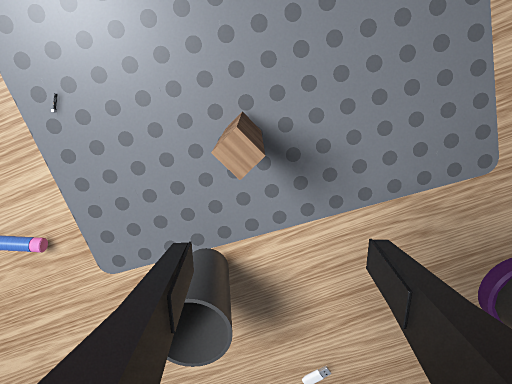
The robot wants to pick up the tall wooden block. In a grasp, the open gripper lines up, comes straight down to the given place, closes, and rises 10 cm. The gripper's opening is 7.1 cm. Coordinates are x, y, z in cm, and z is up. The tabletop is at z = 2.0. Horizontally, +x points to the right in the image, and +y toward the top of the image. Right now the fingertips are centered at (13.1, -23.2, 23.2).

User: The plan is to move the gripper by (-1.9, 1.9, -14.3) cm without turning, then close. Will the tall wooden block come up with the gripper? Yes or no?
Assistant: Yes
